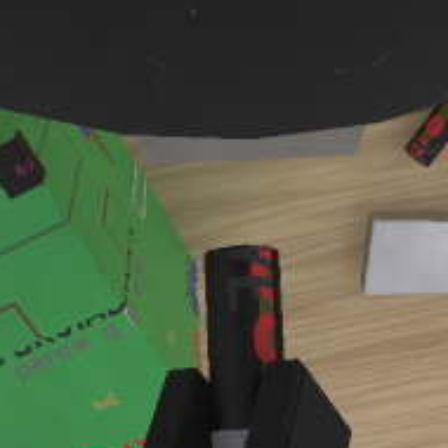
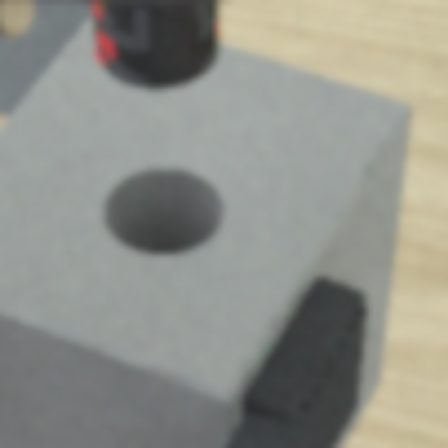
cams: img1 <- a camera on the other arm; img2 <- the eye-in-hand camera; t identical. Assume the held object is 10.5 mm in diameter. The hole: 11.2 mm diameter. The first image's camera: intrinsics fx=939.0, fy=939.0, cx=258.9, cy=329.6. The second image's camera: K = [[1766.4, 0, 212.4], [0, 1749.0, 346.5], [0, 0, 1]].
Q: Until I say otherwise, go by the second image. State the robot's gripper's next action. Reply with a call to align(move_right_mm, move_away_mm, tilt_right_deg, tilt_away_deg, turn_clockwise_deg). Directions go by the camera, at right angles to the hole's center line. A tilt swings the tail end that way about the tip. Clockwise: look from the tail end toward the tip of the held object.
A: align(0.0, 0.0, 0, 0, 0)
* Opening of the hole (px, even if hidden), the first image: (234, 113)
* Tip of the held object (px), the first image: (241, 251)
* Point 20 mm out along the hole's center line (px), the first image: (241, 252)
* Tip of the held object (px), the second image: (157, 50)
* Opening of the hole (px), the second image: (163, 210)
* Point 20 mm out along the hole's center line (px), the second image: (158, 48)
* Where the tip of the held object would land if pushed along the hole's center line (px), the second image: (163, 210)
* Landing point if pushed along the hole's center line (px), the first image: (235, 113)

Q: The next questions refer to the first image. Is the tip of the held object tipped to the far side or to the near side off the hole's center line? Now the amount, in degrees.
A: 0°
